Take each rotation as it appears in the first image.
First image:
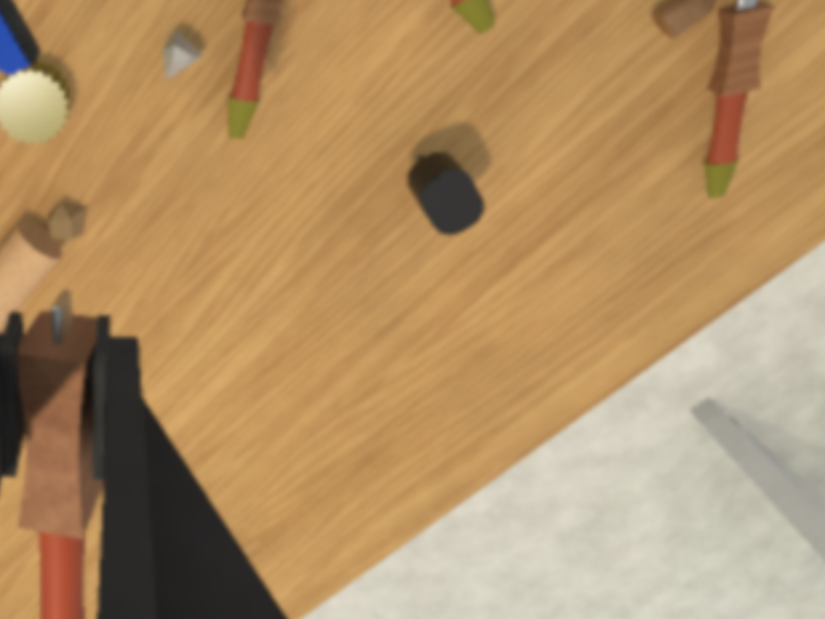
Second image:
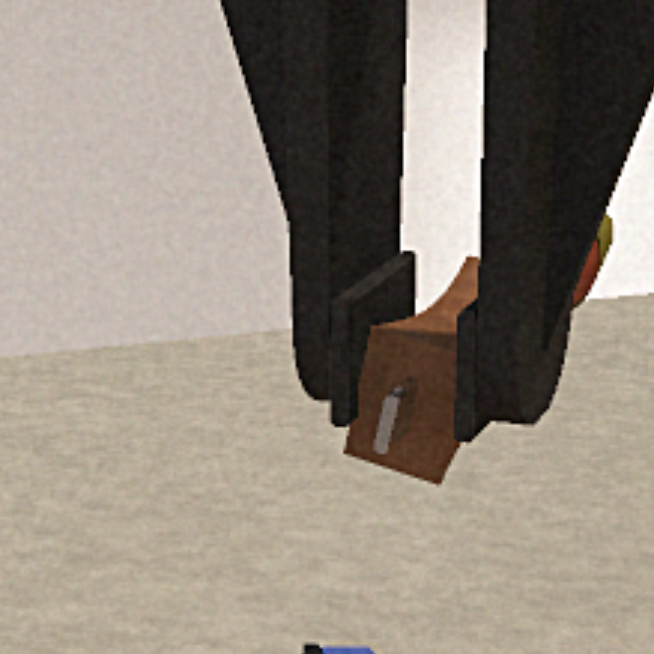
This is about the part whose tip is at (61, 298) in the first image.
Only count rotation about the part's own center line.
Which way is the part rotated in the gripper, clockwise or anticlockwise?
clockwise
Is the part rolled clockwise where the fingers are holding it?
yes
